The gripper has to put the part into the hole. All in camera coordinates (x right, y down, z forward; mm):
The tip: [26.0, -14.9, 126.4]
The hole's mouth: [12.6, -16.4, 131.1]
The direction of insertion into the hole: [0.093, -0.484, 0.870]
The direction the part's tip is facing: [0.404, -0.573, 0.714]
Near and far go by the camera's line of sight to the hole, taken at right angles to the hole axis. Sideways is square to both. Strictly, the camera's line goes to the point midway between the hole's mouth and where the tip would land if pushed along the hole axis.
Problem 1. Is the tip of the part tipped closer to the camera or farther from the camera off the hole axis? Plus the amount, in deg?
6 degrees closer
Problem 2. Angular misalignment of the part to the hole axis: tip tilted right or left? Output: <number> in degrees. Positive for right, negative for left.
20
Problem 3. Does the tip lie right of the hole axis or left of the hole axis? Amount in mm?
13.7 mm right
